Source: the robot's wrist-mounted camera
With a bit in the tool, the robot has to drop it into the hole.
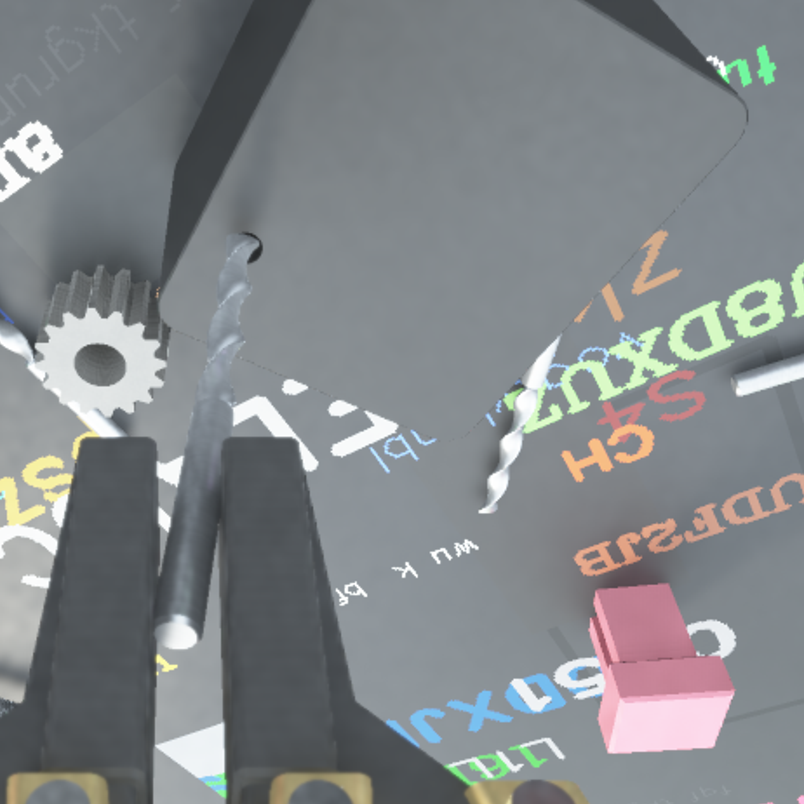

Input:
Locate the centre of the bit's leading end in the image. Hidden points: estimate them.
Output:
(242, 241)
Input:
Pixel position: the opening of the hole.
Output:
(245, 248)
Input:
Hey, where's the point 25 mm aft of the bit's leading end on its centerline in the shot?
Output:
(226, 339)
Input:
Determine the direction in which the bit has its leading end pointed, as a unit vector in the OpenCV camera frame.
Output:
[0.12, -0.71, 0.69]
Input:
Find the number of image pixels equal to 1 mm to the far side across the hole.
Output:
6.1
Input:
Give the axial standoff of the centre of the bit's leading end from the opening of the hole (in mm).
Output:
2
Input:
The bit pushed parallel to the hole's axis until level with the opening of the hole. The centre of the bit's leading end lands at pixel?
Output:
(242, 234)
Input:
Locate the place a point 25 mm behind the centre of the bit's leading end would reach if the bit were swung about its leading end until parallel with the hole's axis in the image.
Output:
(241, 342)
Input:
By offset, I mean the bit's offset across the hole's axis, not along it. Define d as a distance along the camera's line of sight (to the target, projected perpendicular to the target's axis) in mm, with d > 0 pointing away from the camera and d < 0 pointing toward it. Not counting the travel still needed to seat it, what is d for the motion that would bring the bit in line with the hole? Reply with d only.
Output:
2
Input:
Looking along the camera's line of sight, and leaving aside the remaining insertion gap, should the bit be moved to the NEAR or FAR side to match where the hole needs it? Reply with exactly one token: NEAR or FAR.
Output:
FAR
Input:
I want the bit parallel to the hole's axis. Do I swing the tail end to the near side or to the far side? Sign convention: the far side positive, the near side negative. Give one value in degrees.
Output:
1
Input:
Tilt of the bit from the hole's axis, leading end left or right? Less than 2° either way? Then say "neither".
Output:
right
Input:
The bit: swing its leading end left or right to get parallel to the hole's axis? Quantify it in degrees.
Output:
4° left
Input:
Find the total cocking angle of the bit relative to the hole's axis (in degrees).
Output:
4
